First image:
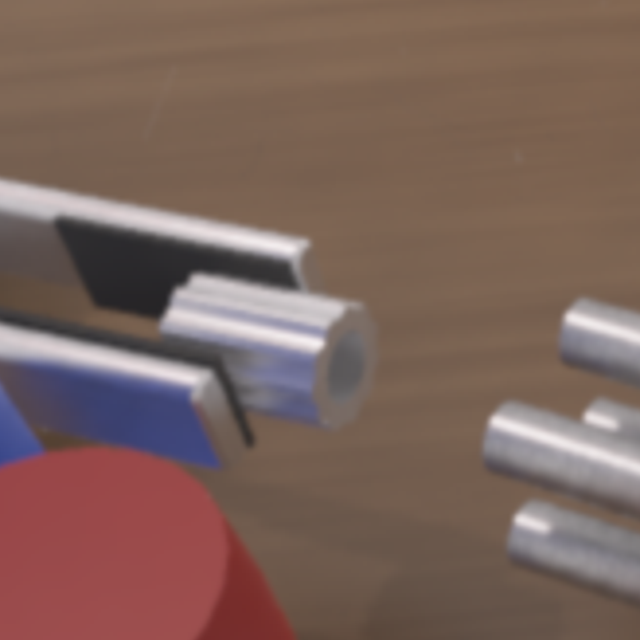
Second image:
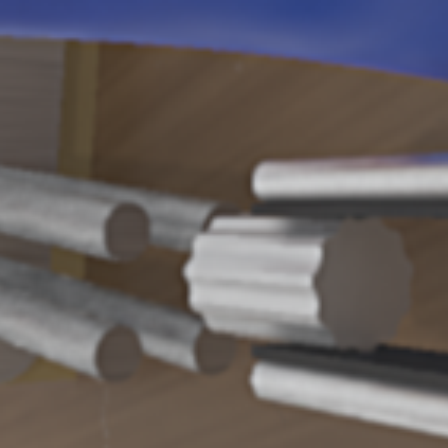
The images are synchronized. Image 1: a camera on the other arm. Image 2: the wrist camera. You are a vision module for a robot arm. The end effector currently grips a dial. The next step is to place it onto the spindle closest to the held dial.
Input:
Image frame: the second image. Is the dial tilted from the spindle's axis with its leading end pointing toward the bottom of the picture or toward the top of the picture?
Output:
down
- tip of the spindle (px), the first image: (502, 436)
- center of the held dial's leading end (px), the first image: (346, 367)
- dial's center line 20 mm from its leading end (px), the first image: (201, 336)
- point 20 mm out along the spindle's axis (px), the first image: (357, 390)
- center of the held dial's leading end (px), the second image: (234, 274)
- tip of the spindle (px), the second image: (127, 231)
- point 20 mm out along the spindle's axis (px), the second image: (221, 251)
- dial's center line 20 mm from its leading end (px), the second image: (360, 283)
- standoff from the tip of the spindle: 23.0 mm
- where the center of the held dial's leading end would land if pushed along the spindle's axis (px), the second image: (124, 248)
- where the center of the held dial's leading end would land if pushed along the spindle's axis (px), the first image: (513, 419)
